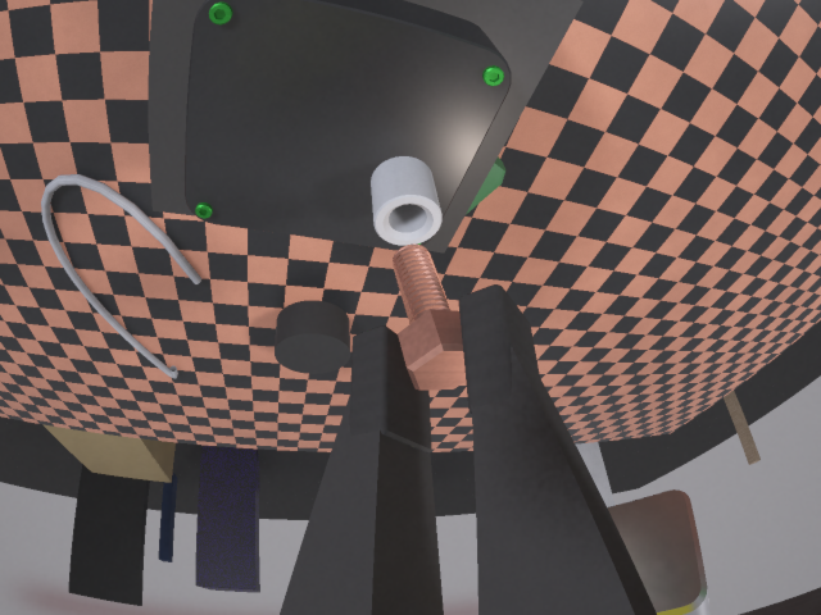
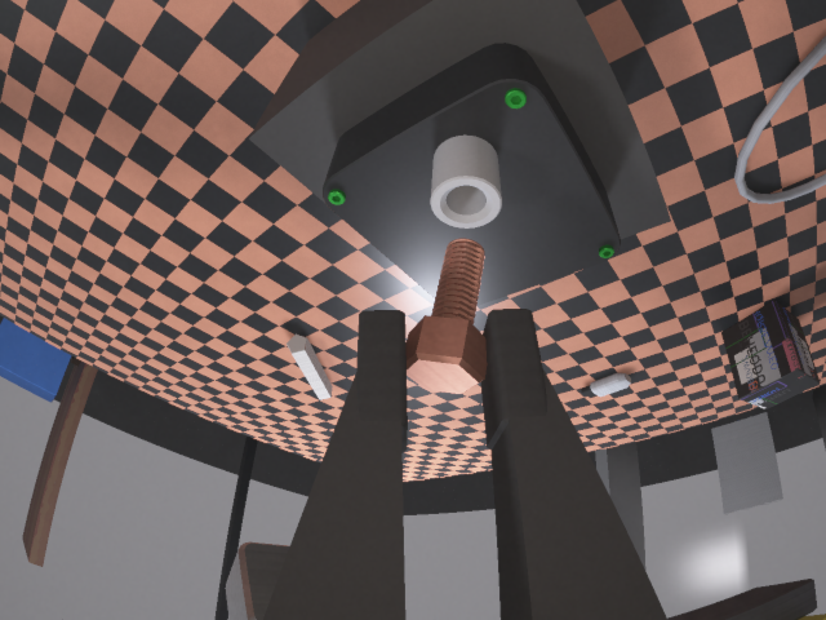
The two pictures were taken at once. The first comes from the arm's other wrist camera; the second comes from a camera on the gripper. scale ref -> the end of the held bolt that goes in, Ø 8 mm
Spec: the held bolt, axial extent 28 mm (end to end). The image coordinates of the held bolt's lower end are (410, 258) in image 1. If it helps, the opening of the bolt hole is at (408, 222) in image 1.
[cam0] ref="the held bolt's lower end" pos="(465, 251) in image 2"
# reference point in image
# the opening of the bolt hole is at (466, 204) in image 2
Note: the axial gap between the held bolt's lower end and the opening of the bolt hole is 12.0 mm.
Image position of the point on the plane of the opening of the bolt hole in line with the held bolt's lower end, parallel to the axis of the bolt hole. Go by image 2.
(465, 209)
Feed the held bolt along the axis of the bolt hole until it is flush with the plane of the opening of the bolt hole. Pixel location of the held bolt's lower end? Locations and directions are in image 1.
(404, 218)
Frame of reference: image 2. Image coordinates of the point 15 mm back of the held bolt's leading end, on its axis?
(453, 312)
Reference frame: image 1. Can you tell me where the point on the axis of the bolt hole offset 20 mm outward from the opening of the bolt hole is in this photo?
(419, 291)
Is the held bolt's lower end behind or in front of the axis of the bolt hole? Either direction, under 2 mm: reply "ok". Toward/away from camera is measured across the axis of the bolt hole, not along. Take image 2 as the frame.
ok
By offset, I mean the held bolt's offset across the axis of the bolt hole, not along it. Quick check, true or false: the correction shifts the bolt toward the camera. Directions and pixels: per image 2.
True
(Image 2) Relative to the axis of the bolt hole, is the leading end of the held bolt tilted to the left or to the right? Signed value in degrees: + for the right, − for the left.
8
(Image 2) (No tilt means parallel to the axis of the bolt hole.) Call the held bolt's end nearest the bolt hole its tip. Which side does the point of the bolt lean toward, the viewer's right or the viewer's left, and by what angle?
The viewer's right, 8°
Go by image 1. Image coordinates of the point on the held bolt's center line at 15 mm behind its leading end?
(429, 312)
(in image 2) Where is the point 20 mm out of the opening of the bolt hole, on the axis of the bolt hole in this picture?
(466, 278)
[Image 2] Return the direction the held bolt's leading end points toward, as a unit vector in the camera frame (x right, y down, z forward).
[0.21, -0.81, 0.54]
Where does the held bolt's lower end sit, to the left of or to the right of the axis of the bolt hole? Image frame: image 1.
Left
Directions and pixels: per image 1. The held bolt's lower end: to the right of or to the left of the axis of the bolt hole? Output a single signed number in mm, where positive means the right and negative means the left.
-0.6
